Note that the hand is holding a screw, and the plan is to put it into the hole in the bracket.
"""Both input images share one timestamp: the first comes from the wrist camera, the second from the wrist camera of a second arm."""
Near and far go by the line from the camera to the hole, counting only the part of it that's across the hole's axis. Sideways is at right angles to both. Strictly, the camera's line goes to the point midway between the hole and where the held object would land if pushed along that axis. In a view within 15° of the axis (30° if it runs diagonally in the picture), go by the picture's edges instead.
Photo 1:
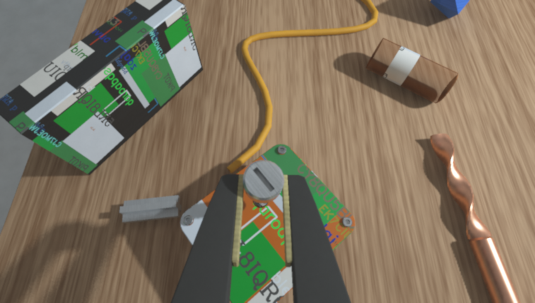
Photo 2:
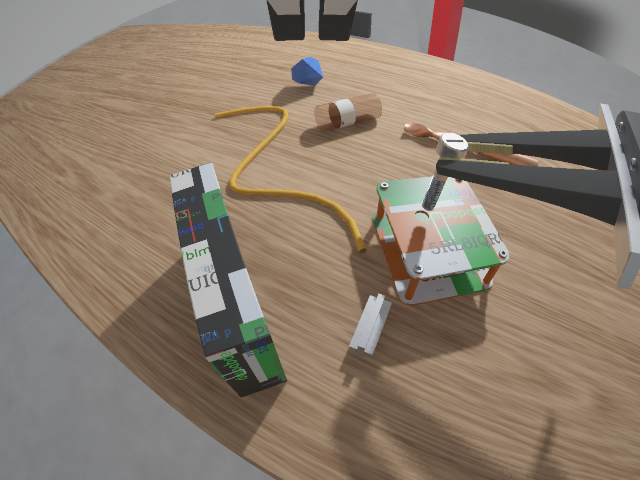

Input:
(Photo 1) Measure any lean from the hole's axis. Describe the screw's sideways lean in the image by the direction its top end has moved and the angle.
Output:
Right, 2°
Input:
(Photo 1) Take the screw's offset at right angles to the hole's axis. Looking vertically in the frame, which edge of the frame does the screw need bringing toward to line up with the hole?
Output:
The top edge
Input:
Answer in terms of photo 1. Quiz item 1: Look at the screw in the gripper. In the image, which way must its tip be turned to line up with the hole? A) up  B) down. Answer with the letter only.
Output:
B
